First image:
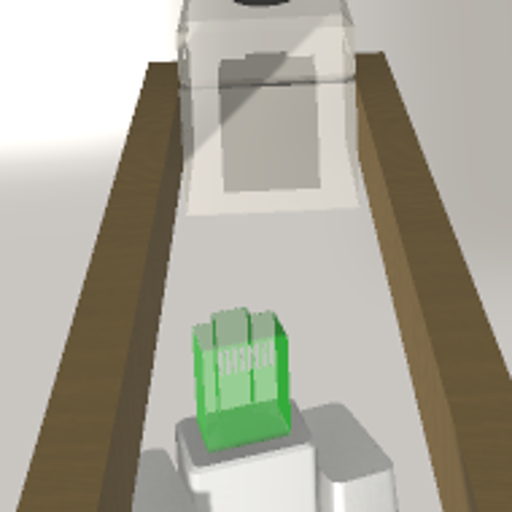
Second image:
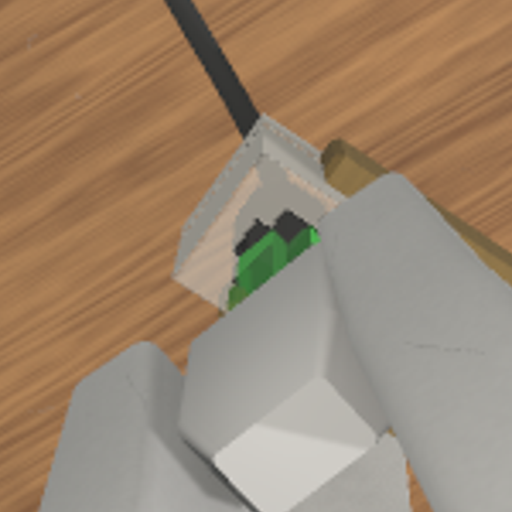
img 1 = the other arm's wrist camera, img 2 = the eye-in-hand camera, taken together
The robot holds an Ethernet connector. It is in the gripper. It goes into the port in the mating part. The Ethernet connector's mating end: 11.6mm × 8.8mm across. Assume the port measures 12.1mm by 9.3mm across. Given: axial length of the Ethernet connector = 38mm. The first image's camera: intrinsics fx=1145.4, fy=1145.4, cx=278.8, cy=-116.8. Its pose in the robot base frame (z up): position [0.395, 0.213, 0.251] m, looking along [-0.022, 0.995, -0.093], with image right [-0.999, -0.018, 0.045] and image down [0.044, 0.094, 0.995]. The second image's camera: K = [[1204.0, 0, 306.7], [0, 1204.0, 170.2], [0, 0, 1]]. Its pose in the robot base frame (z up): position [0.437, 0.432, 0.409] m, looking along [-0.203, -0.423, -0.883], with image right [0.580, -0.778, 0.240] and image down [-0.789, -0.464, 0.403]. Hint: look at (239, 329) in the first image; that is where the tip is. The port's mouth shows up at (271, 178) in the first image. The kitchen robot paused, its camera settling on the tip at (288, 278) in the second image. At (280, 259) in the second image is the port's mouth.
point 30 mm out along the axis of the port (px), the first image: (280, 390)
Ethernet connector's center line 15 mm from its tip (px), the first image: (244, 430)
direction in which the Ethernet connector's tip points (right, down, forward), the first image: [-0.04, -0.98, -0.17]
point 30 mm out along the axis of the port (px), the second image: (283, 356)
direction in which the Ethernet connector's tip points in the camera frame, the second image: [-0.03, -0.27, 0.96]
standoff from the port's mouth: 22.6 mm
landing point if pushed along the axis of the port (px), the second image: (285, 216)
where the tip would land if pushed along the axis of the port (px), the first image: (231, 171)

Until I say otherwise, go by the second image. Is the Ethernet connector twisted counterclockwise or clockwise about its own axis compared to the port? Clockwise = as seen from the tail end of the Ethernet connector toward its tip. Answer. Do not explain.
clockwise

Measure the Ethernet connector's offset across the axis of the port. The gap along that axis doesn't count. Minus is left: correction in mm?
-0.8 mm

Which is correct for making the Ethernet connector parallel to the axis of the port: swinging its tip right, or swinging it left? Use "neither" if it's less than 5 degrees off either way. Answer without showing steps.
neither

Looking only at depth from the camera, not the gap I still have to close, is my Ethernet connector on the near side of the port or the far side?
It's on the near side.

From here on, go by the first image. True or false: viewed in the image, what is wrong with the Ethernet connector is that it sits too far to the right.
False

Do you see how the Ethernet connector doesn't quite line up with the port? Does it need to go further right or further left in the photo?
It needs to go further right.
